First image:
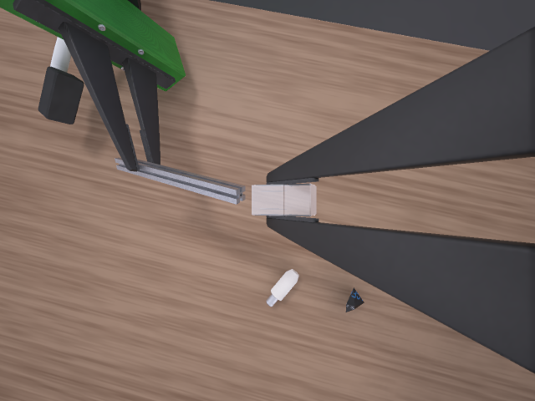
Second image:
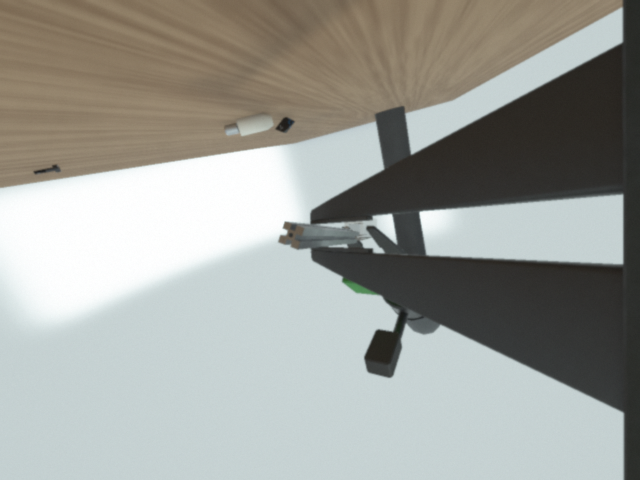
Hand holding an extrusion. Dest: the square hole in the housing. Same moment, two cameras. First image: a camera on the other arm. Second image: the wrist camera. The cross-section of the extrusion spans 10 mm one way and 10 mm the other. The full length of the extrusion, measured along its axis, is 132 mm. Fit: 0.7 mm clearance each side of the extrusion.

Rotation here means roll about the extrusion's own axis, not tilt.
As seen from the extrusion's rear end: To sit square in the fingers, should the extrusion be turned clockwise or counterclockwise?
counterclockwise
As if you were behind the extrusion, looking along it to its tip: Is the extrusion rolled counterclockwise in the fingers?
no
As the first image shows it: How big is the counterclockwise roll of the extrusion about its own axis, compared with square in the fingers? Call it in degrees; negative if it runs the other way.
20
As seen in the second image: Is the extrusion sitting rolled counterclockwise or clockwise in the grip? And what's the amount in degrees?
20° clockwise
